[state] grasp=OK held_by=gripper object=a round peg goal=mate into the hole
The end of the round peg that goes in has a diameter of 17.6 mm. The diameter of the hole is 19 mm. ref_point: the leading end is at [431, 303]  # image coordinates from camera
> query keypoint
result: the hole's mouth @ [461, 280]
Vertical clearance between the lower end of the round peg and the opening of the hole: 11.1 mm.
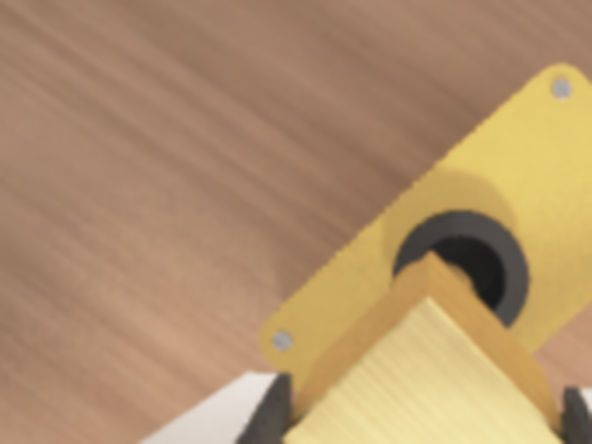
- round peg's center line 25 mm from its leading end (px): [430, 330]
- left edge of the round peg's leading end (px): [386, 303]
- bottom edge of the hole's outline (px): [460, 325]
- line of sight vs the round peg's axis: 11°
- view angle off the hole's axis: 7°
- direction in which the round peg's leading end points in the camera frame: [0.03, -0.29, 0.96]
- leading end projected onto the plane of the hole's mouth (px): [431, 295]
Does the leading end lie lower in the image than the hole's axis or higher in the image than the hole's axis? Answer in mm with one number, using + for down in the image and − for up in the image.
+3.3
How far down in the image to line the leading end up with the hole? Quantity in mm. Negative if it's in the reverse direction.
-3.3
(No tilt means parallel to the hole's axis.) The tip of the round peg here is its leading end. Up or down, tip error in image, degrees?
Up 2°
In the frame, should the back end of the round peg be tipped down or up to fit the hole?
up
